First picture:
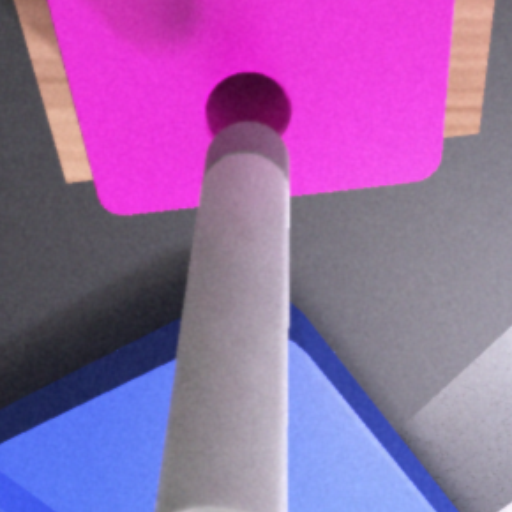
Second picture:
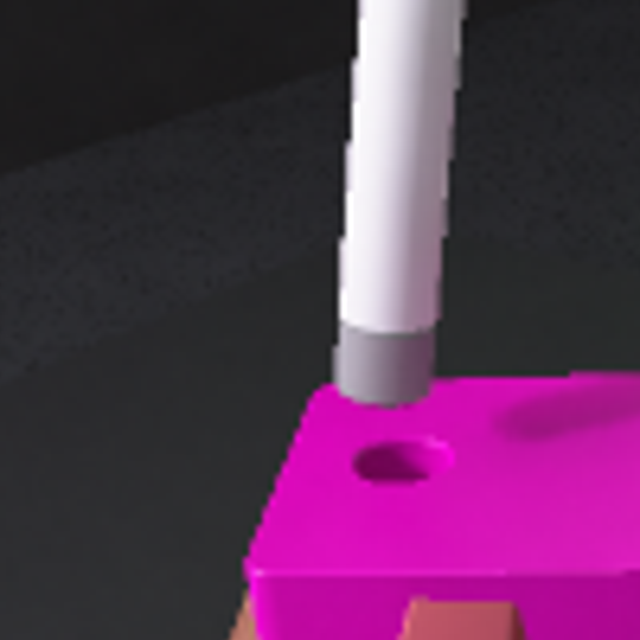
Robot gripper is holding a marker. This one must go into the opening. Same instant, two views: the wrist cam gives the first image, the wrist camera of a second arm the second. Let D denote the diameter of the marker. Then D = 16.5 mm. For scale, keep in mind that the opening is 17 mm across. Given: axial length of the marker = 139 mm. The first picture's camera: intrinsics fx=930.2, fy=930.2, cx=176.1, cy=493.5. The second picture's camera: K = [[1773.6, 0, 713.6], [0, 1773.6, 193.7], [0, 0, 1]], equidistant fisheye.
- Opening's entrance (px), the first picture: (246, 113)
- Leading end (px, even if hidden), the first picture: (247, 161)
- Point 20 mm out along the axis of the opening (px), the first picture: (248, 172)
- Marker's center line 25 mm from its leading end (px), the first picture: (242, 226)
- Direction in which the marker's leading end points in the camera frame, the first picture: [0.09, -0.71, 0.70]
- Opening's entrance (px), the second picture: (402, 459)
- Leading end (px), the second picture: (383, 391)
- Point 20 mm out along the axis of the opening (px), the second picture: (392, 354)
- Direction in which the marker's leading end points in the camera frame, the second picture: [-0.12, 0.96, 0.26]
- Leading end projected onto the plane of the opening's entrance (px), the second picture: (390, 459)
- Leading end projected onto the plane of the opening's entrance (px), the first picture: (245, 123)
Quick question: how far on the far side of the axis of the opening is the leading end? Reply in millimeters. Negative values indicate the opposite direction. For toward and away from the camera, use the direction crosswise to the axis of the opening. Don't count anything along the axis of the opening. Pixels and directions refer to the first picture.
2.2
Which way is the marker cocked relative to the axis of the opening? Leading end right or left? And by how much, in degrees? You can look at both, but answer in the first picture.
3° right
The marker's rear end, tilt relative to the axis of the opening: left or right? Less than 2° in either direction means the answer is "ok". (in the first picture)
Left
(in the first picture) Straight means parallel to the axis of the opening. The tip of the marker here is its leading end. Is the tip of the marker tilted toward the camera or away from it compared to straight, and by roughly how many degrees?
Away from the camera, 8°
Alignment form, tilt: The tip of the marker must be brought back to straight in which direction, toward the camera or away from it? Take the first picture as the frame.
The tip must be brought back 8° toward the camera.
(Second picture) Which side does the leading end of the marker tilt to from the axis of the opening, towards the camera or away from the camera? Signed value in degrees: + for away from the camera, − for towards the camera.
-1
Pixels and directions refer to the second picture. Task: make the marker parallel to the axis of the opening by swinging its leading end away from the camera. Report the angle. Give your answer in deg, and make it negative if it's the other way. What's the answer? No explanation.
1
